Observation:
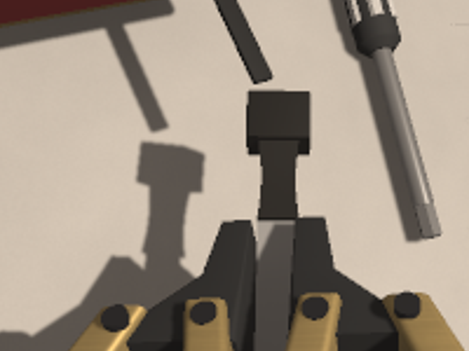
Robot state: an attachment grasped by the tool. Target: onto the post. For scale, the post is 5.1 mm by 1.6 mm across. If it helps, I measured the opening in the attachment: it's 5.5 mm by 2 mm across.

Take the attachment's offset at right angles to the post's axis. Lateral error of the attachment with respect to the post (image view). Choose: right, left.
Right
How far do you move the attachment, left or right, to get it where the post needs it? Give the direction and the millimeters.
1.2 mm left
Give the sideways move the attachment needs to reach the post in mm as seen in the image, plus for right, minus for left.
-1.2 mm
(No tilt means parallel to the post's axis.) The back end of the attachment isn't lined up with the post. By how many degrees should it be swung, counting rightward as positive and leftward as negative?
+23°
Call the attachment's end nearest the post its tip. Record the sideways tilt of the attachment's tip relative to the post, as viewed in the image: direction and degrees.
Right, 23°
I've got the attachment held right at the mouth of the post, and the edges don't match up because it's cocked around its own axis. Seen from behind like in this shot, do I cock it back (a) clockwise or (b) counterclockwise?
a
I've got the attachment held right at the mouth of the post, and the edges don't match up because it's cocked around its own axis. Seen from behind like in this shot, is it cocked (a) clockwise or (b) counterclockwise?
b
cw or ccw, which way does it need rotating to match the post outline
cw
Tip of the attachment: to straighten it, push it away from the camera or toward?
Toward
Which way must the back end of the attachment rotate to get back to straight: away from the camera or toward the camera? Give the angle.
Away from the camera, 18°
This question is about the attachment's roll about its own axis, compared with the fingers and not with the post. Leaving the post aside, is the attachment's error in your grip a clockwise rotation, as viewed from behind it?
Yes
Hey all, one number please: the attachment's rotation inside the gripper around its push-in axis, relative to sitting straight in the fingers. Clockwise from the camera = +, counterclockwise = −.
8°
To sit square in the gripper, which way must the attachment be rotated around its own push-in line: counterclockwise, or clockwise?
It must be rotated counterclockwise, by 8 degrees.
